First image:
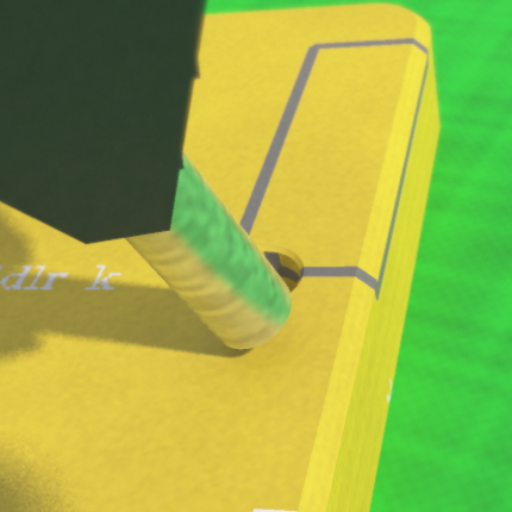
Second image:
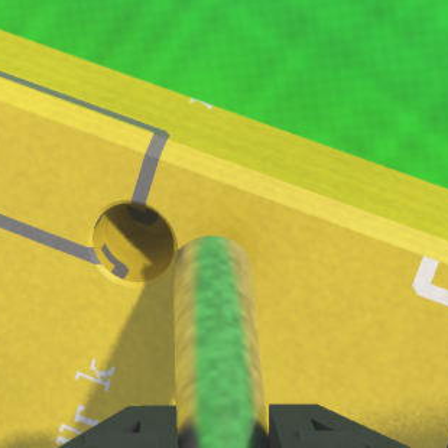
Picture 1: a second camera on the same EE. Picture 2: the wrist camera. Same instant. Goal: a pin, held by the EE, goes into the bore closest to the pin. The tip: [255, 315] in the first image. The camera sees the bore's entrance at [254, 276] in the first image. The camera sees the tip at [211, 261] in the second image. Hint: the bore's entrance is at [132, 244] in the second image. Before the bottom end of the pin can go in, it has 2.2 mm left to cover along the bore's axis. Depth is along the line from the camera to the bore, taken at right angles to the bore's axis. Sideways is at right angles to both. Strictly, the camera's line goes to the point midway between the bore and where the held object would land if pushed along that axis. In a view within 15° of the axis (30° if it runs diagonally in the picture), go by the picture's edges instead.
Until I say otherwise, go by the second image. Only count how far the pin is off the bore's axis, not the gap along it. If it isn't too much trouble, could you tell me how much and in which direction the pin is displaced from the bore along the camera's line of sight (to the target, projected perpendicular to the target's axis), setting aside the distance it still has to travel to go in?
3.9 mm toward the camera
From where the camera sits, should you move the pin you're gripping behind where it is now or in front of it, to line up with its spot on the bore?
Behind
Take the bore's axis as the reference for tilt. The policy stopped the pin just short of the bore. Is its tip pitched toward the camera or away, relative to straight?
Its tip is pitched toward the camera.
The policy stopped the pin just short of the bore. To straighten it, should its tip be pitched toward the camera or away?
Its tip should be pitched away from the camera.
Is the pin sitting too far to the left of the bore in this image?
No
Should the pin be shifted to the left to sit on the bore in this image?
Yes
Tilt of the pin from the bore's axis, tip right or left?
Left
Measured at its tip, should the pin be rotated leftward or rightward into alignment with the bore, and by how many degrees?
Rightward, 19°
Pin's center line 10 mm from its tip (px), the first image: [198, 248]
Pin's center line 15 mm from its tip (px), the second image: [218, 381]
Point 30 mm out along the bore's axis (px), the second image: [21, 409]
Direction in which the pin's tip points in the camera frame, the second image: [0.00, -0.47, 0.88]
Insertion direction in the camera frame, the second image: [0.25, -0.22, 0.94]
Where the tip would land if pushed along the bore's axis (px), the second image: [216, 251]
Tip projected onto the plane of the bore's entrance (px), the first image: [261, 335]
